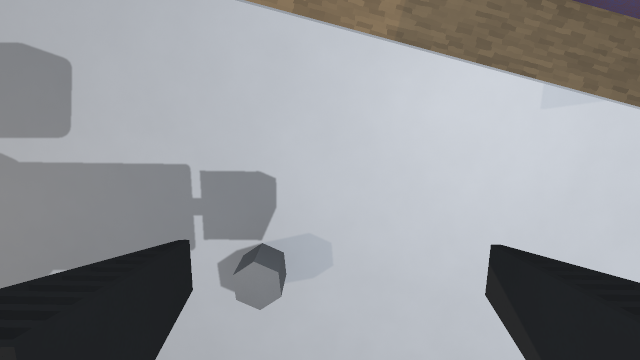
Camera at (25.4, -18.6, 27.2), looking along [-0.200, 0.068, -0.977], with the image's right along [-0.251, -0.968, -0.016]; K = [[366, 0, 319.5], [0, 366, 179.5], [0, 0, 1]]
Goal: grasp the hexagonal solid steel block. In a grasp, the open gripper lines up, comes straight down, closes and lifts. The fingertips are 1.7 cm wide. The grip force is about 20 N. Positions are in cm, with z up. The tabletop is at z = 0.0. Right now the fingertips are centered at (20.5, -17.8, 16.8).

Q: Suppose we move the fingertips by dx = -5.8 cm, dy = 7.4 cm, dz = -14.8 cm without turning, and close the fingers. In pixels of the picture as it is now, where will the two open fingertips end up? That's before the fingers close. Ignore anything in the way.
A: (194, 270) and (315, 272)

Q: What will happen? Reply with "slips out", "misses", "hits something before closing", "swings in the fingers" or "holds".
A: holds

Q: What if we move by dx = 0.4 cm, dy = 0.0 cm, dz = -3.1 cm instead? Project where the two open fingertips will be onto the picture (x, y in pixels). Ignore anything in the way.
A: (216, 221) and (451, 225)

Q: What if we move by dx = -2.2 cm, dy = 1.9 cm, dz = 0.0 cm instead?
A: (156, 341) and (438, 346)

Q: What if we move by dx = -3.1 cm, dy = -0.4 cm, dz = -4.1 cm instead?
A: (257, 287) and (467, 290)

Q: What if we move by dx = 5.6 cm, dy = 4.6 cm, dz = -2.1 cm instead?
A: (34, 122) and (299, 124)

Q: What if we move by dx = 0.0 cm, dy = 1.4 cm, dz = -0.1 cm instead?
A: (150, 274) and (443, 279)

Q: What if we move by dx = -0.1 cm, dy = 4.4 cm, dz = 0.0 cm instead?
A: (60, 300) and (347, 305)
